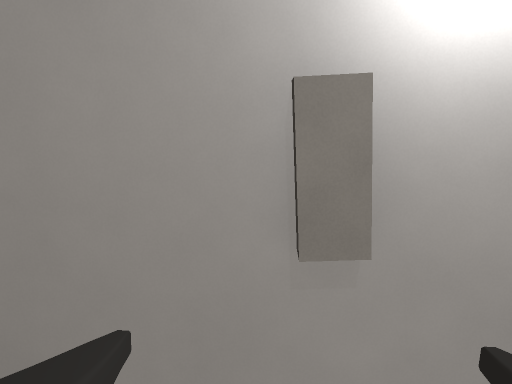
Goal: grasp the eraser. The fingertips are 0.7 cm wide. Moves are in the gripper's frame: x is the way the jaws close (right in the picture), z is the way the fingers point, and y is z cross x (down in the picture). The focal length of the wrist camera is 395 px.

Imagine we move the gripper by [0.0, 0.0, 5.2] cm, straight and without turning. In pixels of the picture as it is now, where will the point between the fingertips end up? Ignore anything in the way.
[292, 271]

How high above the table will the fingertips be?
-1.2 cm

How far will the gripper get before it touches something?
About 4.2 cm

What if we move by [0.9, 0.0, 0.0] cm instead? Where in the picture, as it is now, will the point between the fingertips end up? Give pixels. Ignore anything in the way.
[338, 350]

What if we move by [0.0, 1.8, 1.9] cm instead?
[295, 365]

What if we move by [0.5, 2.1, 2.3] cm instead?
[310, 364]

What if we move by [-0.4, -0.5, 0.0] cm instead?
[287, 330]
